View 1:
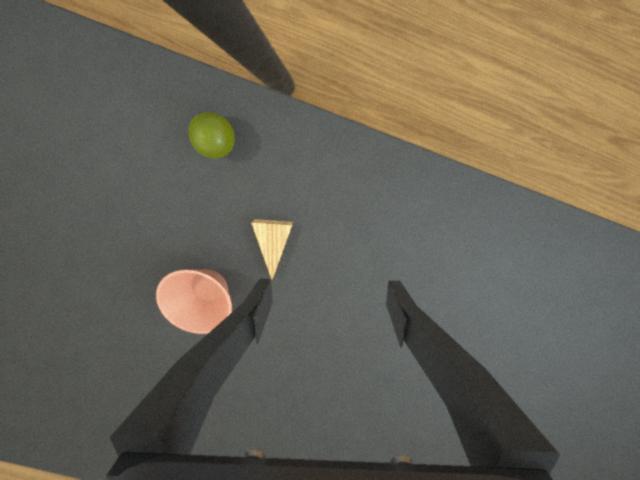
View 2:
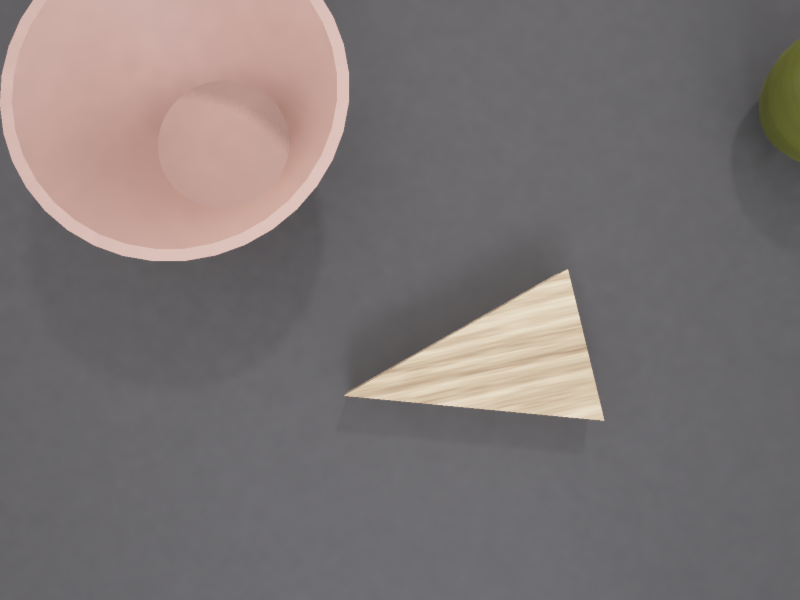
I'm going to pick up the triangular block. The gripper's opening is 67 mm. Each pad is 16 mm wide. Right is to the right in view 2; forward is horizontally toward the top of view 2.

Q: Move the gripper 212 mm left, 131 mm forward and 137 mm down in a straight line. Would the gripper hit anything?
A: No
